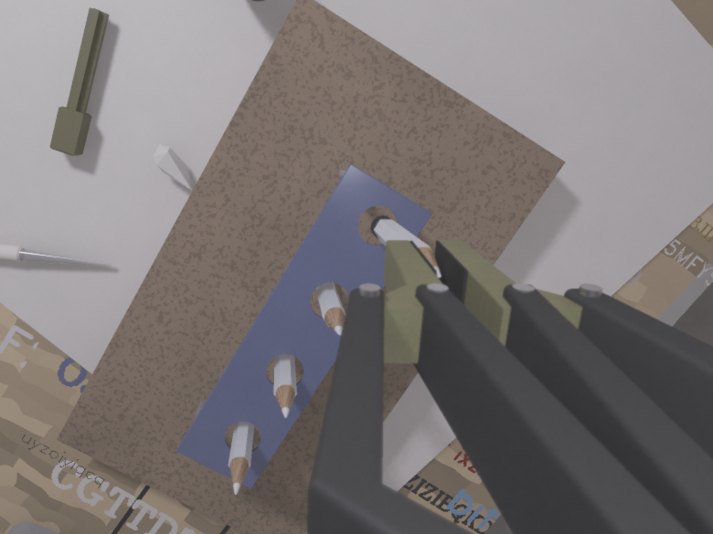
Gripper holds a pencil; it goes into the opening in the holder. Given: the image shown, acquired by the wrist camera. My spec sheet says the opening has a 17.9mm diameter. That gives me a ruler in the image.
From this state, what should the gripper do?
It's lined up and straight, so push it straight in.
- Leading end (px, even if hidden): (381, 226)
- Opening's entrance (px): (377, 225)
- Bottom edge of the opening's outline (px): (376, 245)
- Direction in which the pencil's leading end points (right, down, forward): [0.00, -0.23, 0.97]
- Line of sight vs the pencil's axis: 14 degrees
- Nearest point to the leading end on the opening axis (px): (379, 227)
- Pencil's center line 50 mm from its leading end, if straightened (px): (408, 249)
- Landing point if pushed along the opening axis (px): (380, 225)
